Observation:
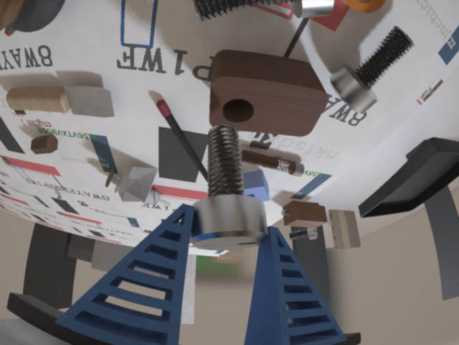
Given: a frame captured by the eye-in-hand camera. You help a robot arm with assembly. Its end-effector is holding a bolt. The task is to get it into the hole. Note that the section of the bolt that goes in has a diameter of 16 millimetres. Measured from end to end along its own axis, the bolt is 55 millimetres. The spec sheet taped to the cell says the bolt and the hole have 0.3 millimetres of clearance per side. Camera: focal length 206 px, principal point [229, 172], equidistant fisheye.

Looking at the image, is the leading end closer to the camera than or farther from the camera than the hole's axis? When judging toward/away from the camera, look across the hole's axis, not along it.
Farther
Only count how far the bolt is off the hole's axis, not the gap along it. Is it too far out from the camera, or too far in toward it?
Too far out from the camera, 6.7 mm.
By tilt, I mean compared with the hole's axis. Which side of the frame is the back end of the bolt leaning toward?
Right
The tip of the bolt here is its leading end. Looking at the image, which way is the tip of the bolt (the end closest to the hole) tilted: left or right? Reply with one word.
left
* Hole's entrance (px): [238, 111]
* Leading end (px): [223, 133]
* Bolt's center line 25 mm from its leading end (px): [225, 176]
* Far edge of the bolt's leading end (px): [223, 142]
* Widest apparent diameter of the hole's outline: 32 px
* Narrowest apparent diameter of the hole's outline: 24 px
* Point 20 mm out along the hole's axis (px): [239, 140]
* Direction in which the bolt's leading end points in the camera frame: [-0.06, -0.86, 0.51]
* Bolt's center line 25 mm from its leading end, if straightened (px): [221, 176]
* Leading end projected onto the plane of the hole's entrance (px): [223, 120]
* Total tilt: 4 deg
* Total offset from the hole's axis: 10.2 mm
